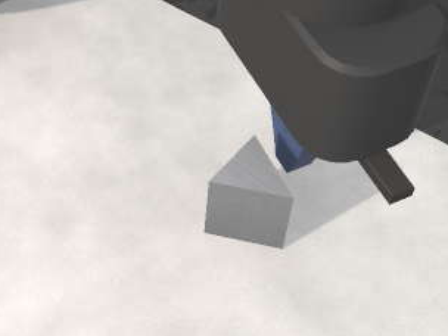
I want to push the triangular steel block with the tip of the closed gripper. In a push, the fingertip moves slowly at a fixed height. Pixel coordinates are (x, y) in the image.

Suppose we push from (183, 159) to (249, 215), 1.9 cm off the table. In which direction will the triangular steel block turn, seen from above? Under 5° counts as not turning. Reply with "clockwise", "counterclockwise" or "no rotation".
counterclockwise
